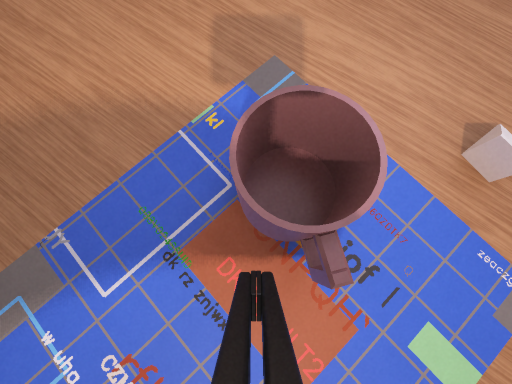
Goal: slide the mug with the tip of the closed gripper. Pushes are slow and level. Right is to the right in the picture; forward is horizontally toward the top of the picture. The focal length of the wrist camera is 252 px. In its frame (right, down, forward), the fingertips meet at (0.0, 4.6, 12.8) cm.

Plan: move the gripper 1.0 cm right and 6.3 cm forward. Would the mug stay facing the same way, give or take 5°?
No.

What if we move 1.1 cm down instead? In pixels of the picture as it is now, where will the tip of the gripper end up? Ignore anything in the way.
(256, 281)
